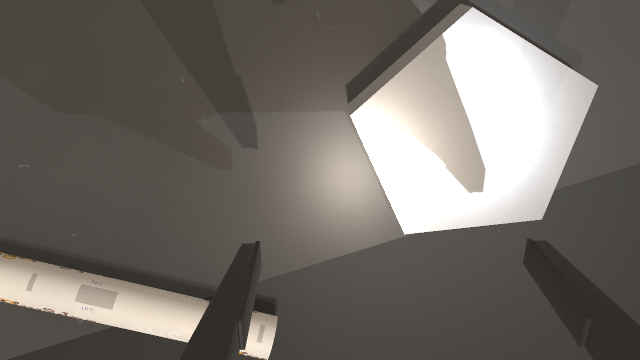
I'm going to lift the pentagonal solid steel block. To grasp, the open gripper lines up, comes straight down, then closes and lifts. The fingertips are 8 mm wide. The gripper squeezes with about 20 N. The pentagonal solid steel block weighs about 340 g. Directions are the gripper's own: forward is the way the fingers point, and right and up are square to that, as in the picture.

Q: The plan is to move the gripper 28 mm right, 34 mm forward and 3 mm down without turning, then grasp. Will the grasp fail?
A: No.
